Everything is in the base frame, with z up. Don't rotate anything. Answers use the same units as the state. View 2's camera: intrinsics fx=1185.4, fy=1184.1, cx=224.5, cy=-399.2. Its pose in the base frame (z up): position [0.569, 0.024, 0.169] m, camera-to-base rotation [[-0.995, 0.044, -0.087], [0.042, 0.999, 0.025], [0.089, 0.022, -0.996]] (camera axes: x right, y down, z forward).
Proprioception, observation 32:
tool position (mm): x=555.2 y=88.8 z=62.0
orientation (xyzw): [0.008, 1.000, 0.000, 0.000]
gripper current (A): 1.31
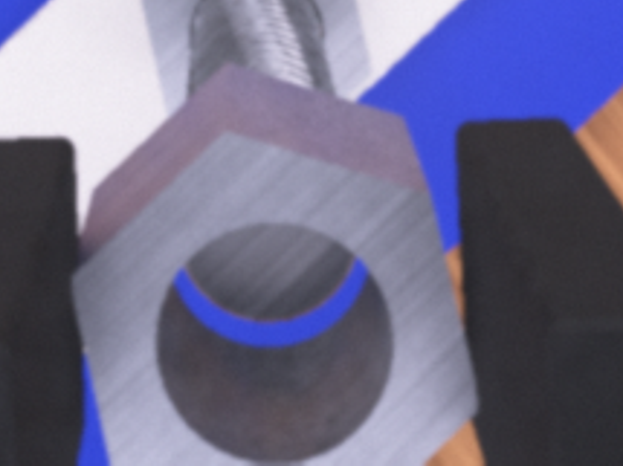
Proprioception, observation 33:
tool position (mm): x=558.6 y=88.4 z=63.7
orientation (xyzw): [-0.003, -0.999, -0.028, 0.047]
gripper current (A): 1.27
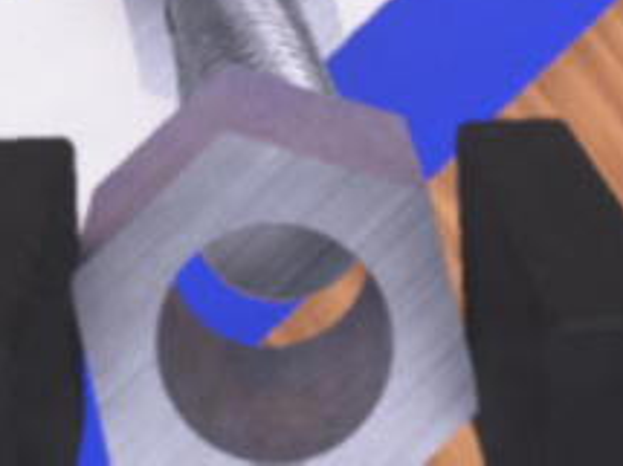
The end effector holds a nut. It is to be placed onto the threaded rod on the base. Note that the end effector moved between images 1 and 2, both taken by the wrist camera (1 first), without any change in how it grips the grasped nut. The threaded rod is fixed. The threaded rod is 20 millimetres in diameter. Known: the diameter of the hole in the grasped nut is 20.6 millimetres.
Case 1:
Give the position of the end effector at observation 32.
x=555.2 y=88.8 z=62.0
